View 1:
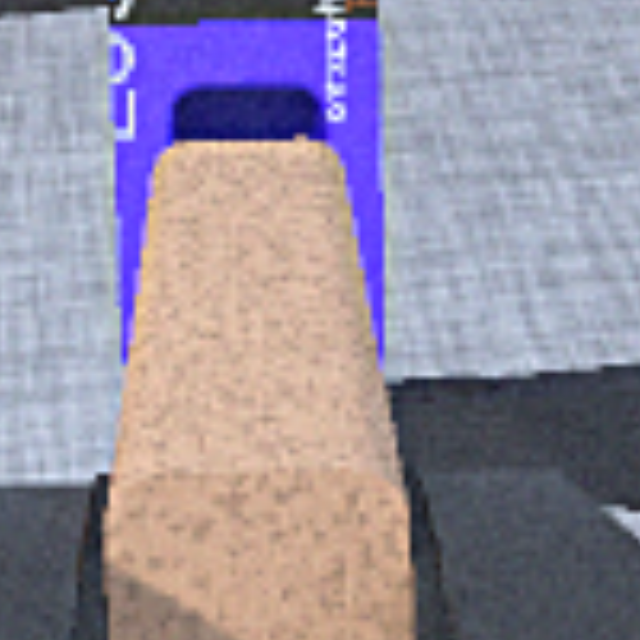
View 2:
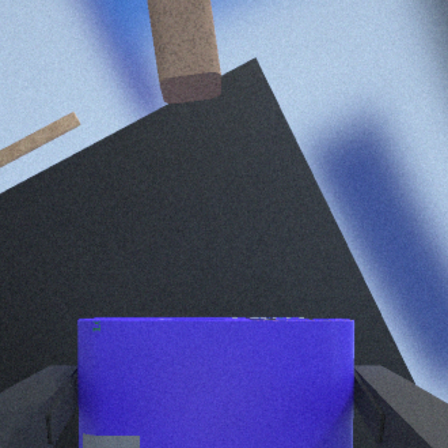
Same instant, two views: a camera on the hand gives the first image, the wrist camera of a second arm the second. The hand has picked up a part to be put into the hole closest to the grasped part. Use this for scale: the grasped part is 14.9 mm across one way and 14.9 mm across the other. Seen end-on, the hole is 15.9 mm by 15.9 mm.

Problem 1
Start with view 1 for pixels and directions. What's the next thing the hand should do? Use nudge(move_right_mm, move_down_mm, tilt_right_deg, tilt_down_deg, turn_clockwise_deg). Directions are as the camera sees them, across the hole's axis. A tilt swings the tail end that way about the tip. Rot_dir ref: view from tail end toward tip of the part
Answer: nudge(0.1, 0.0, 0, -8, 0)
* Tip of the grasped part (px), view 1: (249, 234)
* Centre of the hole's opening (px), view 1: (248, 165)
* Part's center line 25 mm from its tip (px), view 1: (252, 333)
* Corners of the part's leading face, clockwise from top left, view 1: (149, 143), (344, 137), (347, 323), (156, 329)
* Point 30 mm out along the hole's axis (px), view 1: (249, 197)
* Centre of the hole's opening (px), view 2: (191, 319)
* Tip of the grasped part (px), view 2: (191, 88)
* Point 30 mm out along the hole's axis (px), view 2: (191, 197)
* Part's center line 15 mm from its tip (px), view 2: (182, 27)
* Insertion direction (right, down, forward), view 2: [0.00, 1.00, 0.04]
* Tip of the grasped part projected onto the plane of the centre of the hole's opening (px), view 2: (191, 319)
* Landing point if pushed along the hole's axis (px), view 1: (247, 165)
